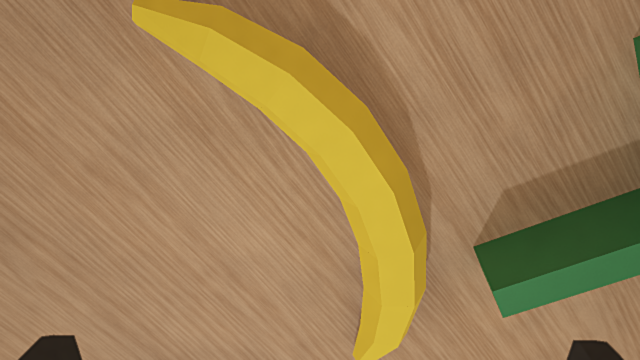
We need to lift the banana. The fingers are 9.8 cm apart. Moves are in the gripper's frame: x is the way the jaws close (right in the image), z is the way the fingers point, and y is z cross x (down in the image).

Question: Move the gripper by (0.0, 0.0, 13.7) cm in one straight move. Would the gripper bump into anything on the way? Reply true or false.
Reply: true

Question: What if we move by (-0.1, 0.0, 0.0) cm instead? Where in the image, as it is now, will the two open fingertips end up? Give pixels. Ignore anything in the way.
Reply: (72, 350) and (560, 355)

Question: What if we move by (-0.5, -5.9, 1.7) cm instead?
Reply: (13, 31) and (582, 33)

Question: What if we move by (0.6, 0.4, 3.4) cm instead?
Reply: (160, 259) and (529, 262)

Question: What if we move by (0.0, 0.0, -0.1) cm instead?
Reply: (77, 353) and (572, 358)
